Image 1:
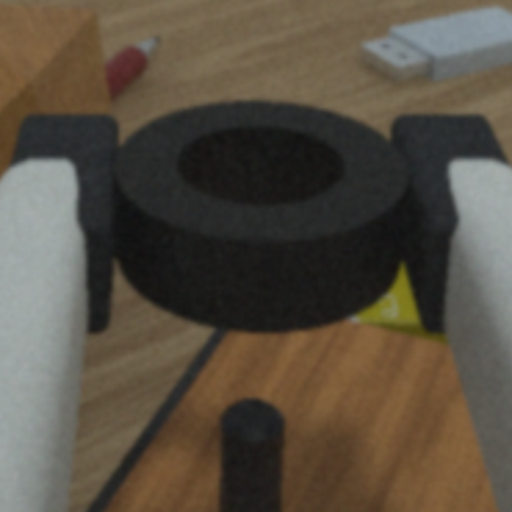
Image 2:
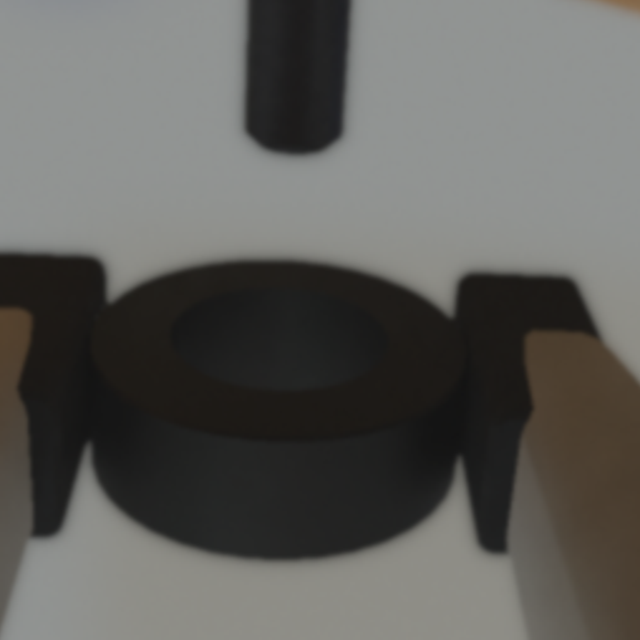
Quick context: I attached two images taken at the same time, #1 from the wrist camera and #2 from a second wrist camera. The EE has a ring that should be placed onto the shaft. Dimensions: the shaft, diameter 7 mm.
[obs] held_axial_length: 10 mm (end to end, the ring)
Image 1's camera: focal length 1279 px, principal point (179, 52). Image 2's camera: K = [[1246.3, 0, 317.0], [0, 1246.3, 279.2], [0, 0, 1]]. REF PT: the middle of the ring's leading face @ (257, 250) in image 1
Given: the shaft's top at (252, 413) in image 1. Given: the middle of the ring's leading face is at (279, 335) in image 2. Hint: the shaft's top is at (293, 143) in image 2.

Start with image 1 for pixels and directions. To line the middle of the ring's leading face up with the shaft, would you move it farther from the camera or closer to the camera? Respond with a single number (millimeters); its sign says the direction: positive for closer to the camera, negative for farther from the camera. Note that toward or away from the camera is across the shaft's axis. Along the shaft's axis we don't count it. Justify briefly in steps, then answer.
Image 1: leading end at (257, 250), shaft at (252, 413)
Image 2: leading end at (279, 335), shaft at (293, 143)
Let g be the gap along the axis, d the offset away from image 1's camera, and s the offset to the right in image 1
s ≈ 0.0 mm
In image 1 it looks 16.3 mm out along the axis: 0.78 g + 0.63 d = 16.3
In image 2 it looks 14.9 mm out along the axis: 0.95 g - 0.33 d + 0.02 s = 14.9
Solving: g = 17.3 mm, d = 4.5 mm
Answer: 4.5
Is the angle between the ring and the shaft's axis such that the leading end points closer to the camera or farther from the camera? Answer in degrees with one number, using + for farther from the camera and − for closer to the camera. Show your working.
Leading end at (257, 250)
10 mm back along its center line: (260, 165)
If it were straight, that would be at (260, 165)
The difference has a component of 0.0 px closer to the camera
At about 4.68 px/mm, that's 0.0 / 4.68 = 0.0 mm
Its back end leans asin(0.0 / 10) = 0° that way
Answer: 0
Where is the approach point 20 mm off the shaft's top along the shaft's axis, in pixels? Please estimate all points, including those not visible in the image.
(257, 251)
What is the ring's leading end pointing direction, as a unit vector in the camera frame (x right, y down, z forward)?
[0.00, 0.92, 0.39]
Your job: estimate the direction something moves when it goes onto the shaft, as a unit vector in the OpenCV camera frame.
[0.00, 0.92, 0.39]
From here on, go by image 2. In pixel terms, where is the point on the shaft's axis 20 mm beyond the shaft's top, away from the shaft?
(282, 393)
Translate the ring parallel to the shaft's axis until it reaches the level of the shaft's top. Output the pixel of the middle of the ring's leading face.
(288, 122)
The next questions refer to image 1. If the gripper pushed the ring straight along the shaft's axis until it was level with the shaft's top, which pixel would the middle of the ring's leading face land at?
(254, 386)
